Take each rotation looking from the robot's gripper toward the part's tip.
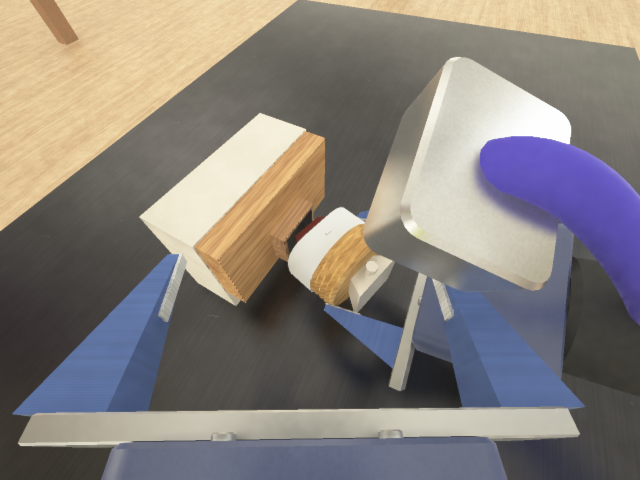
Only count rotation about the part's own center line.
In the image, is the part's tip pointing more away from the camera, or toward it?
Away
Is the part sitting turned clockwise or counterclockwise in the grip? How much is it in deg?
Clockwise, 12°
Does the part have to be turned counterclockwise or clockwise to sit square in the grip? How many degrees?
Counterclockwise, 12°
